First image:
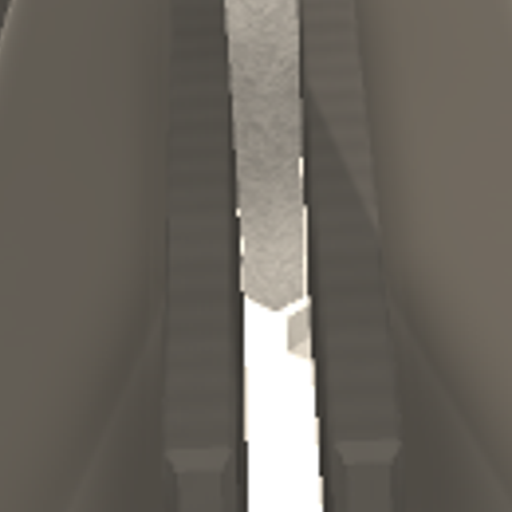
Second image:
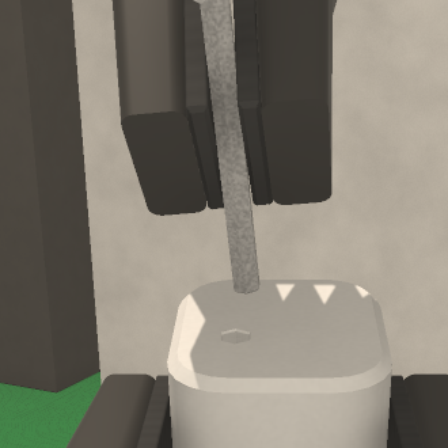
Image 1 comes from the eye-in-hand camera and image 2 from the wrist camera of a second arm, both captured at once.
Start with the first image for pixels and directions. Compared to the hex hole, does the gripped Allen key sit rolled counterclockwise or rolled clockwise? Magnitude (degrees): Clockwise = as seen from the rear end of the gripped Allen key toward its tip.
clockwise, 2 deg
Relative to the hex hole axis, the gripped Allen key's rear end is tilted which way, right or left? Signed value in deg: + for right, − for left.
5
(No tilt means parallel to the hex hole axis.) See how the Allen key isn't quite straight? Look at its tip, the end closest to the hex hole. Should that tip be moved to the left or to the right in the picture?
Right
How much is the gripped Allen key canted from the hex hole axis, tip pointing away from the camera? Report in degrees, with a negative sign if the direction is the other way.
1
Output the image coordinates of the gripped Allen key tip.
(275,283)
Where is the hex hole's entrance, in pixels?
(317,330)
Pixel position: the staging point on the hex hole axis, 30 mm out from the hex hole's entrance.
(251,45)
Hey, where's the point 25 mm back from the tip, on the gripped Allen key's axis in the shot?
(263,34)
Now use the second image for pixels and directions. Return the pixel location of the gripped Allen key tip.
(247,288)
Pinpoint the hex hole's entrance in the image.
(235,336)
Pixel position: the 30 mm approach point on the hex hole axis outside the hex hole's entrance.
(228,78)
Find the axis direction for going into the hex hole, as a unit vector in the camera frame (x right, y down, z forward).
[0.00, 0.86, 0.50]
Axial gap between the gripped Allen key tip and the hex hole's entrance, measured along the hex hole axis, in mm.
6.1 mm
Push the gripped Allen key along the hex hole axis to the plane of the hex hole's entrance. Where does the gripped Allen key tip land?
(248,336)
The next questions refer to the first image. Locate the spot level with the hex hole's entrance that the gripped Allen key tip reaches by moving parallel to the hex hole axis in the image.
(287,333)
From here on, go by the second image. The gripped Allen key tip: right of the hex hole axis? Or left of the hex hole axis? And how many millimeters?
right, 1.5 mm
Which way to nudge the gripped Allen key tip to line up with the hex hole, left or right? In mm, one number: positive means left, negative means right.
1.5
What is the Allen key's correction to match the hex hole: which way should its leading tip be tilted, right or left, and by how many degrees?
Left, 5 degrees
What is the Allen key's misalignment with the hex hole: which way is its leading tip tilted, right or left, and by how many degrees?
Right, 5 degrees
